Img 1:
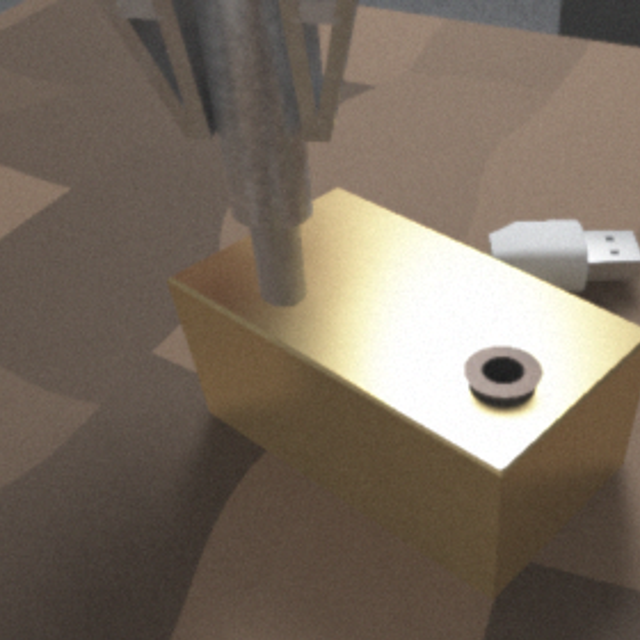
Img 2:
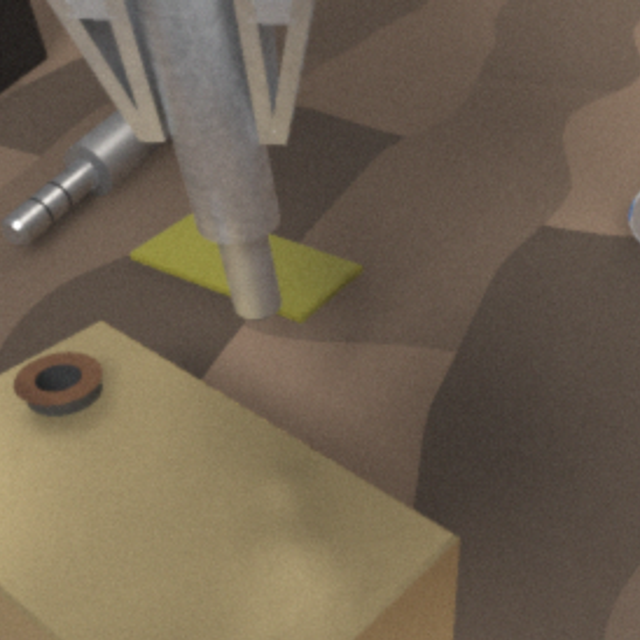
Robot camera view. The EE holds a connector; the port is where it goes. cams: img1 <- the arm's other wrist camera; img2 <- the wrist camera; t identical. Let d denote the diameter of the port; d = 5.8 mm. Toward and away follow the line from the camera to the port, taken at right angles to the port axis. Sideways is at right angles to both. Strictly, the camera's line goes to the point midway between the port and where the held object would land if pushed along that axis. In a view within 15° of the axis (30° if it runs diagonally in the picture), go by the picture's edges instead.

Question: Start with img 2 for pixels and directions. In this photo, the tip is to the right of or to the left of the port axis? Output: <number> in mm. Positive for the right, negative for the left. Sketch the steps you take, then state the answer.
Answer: Tip at x=259, y=311, port at x=58, y=378
Gap along the axis ≈ 10.2 mm
Pushed straight in, it lands at x=271, y=381
Its miss has a component of 203.9 px to the right
Scale that way ≈ 8.14 px/mm
Offset = 203.9 / 8.14 = 25.0 mm
=> 25.0

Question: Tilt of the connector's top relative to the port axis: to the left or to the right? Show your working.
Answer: Tip at x=259, y=311
30 mm back along its center line: x=189, y=13
If it were straight, that would be at x=207, y=10
The difference has a component of 18.4 px to the left
At about 11.54 px/mm, that's 18.4 / 11.54 = 1.6 mm
Its top leans asin(1.6 / 30) = 3° that way, so its tip points to the right
=> Left

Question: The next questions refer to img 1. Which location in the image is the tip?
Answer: x=284, y=298

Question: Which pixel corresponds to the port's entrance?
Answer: x=503, y=370

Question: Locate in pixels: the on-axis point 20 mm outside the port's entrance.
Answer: x=512, y=226

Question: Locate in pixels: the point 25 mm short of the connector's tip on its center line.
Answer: x=252, y=66

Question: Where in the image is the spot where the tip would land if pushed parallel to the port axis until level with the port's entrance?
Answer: x=298, y=367
